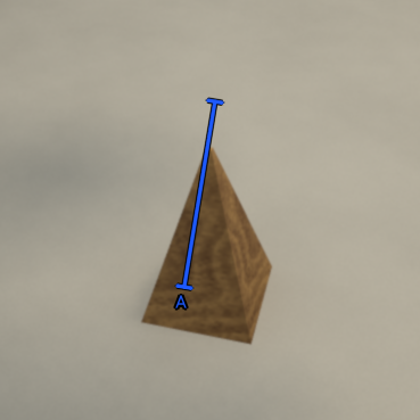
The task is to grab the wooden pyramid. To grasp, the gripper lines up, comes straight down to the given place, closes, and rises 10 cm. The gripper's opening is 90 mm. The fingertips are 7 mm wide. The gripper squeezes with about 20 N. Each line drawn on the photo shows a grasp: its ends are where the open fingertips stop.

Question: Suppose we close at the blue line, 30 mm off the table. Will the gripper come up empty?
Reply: No
